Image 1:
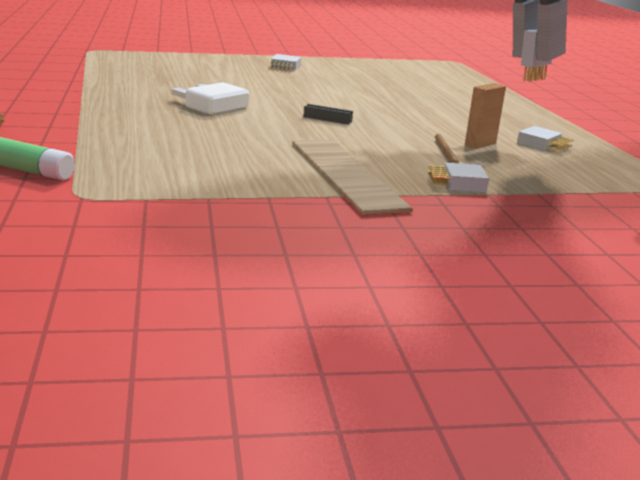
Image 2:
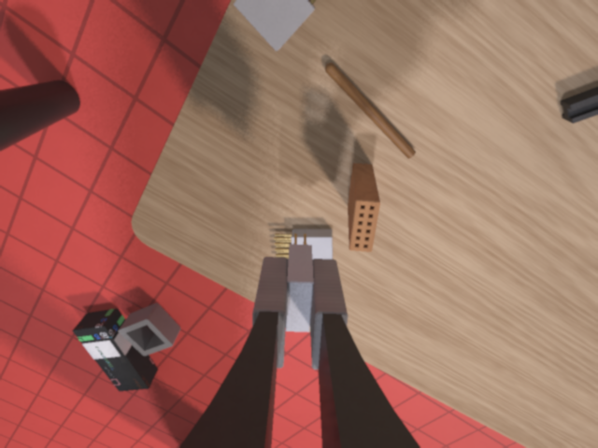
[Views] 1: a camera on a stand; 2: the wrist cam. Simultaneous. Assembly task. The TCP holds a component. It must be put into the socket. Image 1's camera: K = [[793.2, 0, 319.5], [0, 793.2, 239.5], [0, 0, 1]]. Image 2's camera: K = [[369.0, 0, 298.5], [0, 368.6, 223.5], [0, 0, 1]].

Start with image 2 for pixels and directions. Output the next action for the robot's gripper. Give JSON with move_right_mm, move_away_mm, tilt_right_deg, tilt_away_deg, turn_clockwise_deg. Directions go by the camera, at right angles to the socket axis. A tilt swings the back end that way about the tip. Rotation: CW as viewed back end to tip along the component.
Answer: {"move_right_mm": 24.8, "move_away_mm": -8.2, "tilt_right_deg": -5, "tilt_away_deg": -1, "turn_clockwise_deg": 0}

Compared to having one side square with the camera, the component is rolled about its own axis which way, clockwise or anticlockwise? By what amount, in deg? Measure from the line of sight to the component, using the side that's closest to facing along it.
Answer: Clockwise, 2°
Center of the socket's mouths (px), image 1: [490, 86]
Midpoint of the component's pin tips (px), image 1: [534, 80]
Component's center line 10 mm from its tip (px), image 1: [536, 63]
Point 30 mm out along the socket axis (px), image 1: [498, 37]
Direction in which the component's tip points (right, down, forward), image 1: [-0.03, 0.94, 0.34]
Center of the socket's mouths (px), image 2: [364, 227]
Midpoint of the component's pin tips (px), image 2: [299, 253]
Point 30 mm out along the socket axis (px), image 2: [369, 275]
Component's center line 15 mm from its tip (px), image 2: [299, 278]
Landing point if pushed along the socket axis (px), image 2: [301, 242]
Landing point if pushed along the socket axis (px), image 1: [532, 93]
